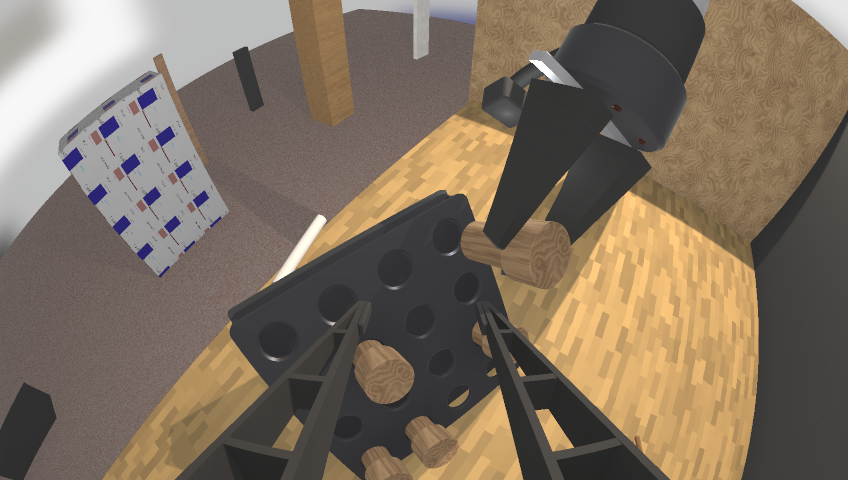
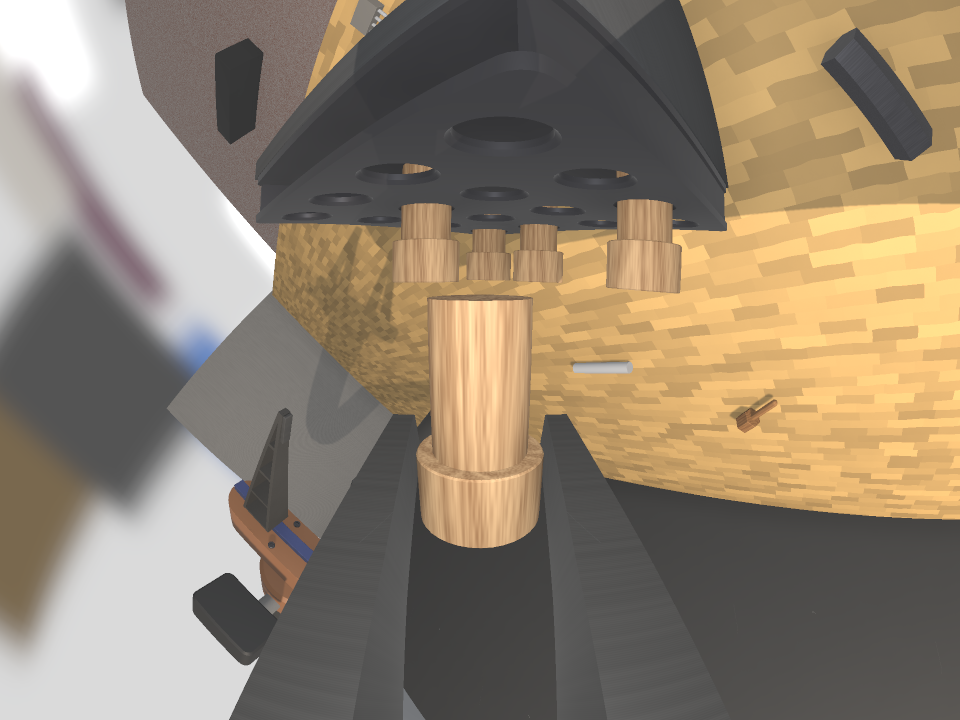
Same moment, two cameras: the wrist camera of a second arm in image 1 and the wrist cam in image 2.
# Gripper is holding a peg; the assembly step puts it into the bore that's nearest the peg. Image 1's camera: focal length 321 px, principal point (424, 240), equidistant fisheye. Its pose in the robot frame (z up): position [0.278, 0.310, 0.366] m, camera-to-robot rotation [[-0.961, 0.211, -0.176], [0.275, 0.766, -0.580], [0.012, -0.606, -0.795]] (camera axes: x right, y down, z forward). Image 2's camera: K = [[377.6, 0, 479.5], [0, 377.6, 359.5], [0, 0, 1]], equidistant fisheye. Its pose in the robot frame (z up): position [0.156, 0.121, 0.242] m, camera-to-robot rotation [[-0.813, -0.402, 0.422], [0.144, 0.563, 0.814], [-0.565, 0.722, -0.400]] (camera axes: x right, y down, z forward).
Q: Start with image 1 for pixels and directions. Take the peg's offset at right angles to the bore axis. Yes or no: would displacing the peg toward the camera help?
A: No
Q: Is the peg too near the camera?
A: Yes
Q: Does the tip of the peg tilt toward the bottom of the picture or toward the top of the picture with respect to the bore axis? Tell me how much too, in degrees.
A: 0°
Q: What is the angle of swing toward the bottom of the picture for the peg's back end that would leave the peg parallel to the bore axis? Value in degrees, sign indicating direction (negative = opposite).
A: 0
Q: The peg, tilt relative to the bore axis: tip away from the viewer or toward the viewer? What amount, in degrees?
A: 1° toward
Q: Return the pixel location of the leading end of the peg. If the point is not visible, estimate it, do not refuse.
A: (476, 240)
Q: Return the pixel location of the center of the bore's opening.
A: (448, 237)
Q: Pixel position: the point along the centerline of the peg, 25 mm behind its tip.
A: (501, 245)
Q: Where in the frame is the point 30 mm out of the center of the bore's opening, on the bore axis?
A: (470, 241)
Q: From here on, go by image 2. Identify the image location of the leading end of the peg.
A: (479, 297)
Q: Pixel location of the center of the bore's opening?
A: (502, 139)
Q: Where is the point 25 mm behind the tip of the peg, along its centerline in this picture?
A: (479, 388)
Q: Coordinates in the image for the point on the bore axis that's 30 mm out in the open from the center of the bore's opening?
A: (501, 245)
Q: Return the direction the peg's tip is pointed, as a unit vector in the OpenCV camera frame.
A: [0.00, -0.97, -0.22]
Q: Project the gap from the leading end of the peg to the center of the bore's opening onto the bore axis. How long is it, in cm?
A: 4.38 cm
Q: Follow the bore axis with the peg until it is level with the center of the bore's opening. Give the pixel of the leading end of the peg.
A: (482, 137)
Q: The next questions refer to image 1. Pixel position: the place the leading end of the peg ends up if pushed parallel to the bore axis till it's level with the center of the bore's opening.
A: (443, 234)
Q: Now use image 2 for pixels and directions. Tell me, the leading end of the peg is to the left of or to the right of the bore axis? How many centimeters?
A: 0.56 cm left
